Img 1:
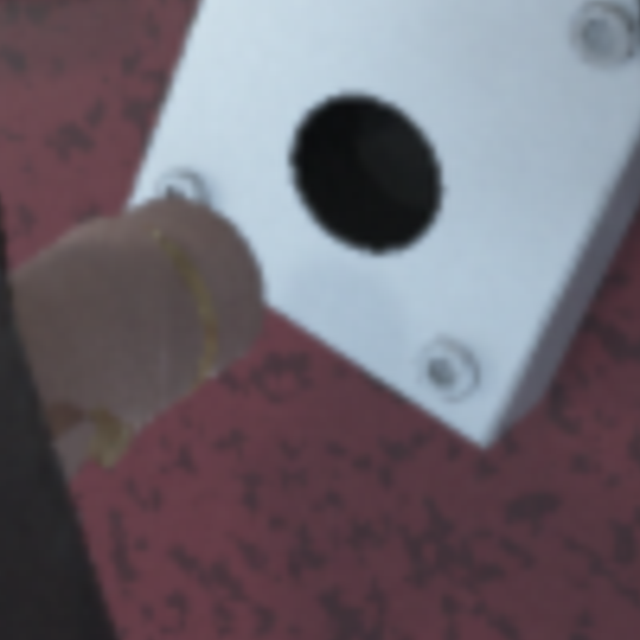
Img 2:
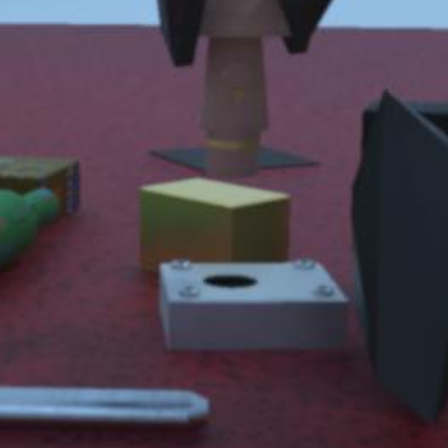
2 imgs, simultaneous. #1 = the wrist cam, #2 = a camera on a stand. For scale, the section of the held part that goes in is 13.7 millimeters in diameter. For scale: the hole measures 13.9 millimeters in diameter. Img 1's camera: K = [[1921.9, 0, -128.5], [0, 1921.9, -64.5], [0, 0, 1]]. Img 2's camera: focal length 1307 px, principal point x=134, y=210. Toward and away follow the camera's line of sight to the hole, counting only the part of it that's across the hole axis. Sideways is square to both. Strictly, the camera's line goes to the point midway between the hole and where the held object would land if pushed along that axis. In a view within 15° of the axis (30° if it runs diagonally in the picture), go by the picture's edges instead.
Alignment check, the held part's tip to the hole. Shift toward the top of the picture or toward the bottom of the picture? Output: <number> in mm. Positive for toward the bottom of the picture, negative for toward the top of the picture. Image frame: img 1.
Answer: 0.0
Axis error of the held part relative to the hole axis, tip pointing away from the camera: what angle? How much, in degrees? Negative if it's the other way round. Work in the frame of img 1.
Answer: 0
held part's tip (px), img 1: x=191, y=279
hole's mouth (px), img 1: x=364, y=174
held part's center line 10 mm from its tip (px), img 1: x=118, y=322
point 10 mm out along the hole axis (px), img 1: x=309, y=207
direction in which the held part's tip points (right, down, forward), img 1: [0.65, -0.19, 0.74]
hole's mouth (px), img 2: x=230, y=281
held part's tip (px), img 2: x=232, y=174
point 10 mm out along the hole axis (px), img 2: x=230, y=244
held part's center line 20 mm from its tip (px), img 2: x=234, y=97
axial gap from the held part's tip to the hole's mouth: 28.8 mm
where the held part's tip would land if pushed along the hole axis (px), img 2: x=230, y=281
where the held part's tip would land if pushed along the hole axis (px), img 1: x=363, y=174
